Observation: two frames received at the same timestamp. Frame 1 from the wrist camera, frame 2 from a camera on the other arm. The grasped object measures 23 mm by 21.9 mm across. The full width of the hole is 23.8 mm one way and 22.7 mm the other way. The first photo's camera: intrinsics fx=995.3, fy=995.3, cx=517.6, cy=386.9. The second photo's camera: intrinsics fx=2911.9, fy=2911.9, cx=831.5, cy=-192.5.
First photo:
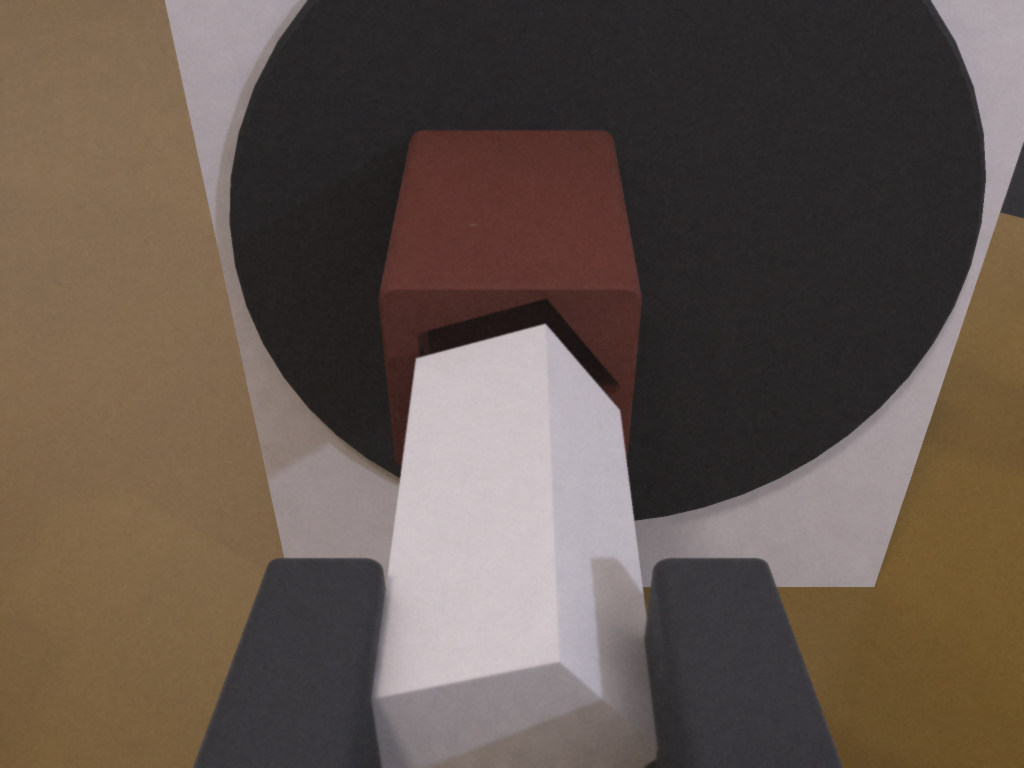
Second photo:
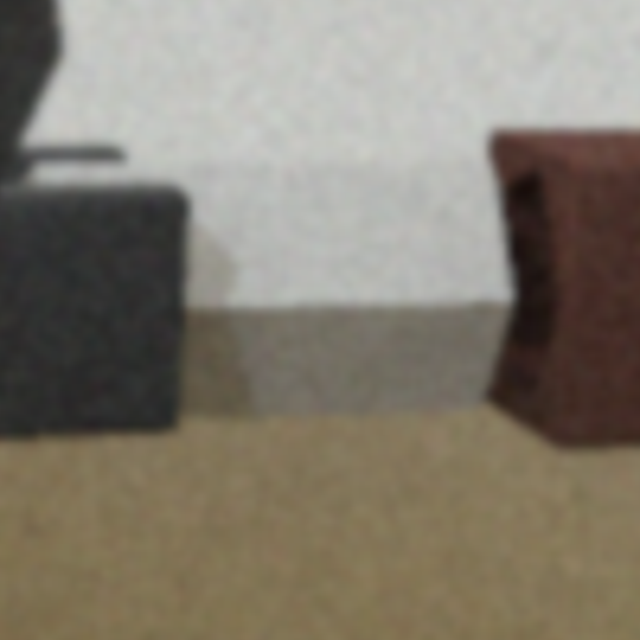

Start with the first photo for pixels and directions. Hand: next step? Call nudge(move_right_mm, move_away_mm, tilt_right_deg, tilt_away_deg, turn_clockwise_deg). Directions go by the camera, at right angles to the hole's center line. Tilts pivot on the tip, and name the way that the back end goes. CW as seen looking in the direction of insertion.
nudge(0.1, 0.3, 0, 0, 0)
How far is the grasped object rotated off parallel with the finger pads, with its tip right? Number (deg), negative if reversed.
-0.1
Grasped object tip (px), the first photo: (509, 410)
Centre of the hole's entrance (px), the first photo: (510, 386)
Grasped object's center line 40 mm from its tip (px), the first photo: (507, 737)
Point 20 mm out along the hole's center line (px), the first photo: (509, 513)
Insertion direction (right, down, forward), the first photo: [0.00, -0.62, 0.78]
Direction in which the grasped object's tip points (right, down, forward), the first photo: [0.00, -0.62, 0.78]
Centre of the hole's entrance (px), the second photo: (521, 283)
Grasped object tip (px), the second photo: (474, 280)
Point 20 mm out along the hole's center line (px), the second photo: (313, 286)
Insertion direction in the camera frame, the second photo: [0.92, 0.05, 0.40]
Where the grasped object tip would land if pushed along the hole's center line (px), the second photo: (521, 280)
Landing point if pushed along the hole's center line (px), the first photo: (509, 384)
